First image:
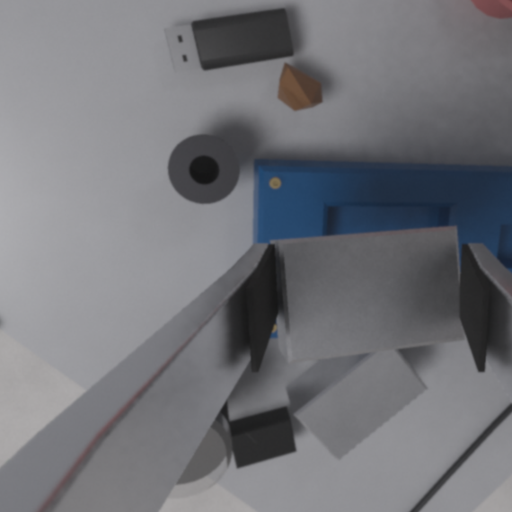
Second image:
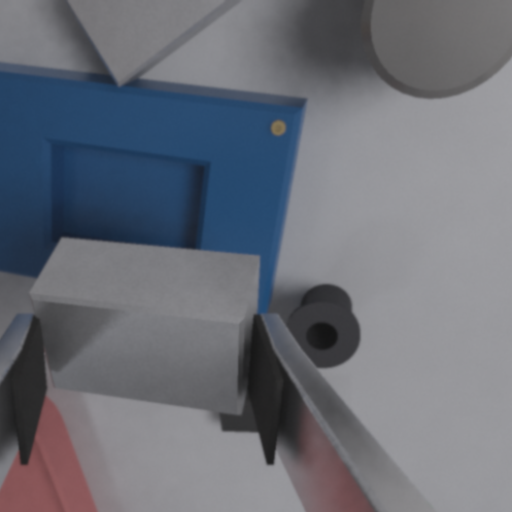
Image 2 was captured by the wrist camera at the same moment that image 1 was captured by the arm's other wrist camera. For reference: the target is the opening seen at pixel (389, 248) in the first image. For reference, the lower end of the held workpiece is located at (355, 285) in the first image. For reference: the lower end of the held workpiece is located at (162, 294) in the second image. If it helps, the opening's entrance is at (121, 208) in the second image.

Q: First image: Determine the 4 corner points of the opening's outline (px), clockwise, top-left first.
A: (329, 207), (452, 208), (444, 286), (324, 290)
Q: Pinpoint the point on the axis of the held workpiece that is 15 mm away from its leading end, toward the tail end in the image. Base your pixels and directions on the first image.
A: (368, 290)
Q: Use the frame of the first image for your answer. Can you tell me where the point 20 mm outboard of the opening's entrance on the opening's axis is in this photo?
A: (407, 265)
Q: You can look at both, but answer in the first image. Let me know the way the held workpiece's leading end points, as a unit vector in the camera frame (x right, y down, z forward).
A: [-0.26, 0.00, 0.97]
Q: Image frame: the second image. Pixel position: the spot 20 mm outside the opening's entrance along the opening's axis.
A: (99, 228)
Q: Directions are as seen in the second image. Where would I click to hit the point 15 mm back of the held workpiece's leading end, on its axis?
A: (146, 335)
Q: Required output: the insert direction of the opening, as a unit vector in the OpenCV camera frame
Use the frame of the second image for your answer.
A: [0.28, -0.49, 0.83]
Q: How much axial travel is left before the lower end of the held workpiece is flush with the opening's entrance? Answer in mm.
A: 48 mm
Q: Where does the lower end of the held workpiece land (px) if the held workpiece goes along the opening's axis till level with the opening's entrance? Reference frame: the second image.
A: (203, 232)
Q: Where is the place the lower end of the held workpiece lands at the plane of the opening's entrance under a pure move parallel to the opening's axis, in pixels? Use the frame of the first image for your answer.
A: (321, 240)
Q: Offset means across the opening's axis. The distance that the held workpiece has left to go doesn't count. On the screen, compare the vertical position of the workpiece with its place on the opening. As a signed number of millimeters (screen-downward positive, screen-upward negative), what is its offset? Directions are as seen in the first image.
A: -5 mm
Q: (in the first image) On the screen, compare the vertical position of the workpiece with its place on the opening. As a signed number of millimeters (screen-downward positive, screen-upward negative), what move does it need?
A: +5 mm
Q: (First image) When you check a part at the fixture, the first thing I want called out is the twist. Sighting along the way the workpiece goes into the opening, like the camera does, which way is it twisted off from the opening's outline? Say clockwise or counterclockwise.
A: counterclockwise
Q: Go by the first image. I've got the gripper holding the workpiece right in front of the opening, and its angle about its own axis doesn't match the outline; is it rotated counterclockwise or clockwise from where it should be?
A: It's rotated 4° counterclockwise from where it should be.
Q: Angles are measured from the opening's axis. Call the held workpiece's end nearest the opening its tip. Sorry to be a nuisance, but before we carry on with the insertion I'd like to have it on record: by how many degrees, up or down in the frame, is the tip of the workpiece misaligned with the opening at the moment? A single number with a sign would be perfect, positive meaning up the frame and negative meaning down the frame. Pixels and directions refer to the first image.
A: -16°
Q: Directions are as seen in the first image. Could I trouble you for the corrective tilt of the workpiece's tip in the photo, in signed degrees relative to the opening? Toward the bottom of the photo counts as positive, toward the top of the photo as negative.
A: -16°
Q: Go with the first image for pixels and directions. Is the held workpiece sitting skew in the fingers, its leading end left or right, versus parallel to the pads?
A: Left
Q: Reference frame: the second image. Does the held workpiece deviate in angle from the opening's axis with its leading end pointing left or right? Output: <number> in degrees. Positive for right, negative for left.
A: -1
